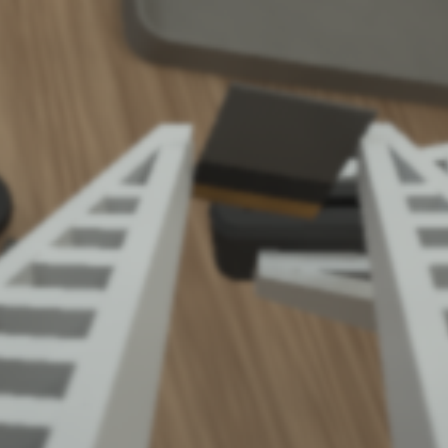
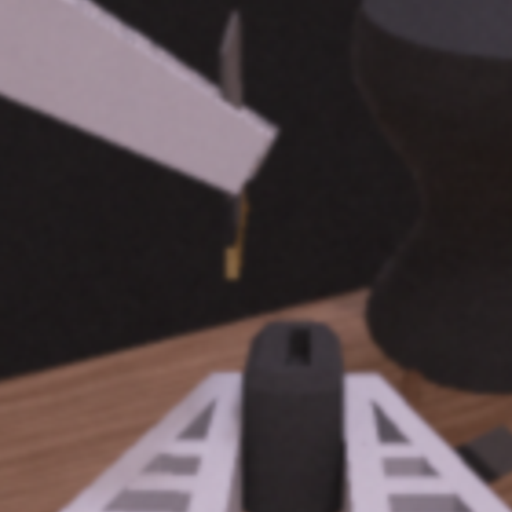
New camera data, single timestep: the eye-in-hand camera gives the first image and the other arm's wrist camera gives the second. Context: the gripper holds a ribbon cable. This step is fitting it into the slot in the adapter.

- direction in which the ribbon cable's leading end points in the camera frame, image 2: [0.02, 0.92, 0.39]
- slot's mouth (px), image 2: (298, 343)
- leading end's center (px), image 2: (237, 242)
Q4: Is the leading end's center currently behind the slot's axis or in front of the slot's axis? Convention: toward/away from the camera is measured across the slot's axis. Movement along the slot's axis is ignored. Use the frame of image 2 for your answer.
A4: behind
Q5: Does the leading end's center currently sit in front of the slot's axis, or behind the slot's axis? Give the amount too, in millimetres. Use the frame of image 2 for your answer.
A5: 10.0 mm behind
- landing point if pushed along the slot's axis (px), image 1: (251, 242)
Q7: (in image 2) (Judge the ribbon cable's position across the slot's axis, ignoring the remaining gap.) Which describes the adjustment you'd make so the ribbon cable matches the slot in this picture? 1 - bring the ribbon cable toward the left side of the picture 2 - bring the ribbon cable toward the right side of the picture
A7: 2
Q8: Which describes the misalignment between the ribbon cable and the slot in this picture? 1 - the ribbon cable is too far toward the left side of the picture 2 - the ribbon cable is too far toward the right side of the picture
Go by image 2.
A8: 1
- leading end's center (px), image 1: (249, 205)
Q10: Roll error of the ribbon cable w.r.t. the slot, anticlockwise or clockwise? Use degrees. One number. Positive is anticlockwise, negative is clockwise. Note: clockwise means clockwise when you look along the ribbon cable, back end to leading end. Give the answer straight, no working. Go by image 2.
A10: 0.0
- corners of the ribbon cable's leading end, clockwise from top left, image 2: (237, 211), (246, 210), (236, 278), (227, 278)
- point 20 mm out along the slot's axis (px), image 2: (300, 179)
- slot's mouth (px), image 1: (309, 202)
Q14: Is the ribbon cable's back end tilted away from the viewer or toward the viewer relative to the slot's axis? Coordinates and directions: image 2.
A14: toward
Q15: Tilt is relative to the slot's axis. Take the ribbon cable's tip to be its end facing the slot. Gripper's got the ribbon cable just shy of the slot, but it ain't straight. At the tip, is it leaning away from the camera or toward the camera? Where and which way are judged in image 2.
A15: Away
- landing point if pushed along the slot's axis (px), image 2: (237, 327)
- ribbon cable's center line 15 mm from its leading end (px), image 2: (233, 132)
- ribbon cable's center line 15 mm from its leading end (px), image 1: (278, 151)
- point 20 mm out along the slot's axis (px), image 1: (311, 130)
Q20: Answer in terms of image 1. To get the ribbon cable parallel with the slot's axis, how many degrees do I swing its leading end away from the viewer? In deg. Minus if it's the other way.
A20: -1.1
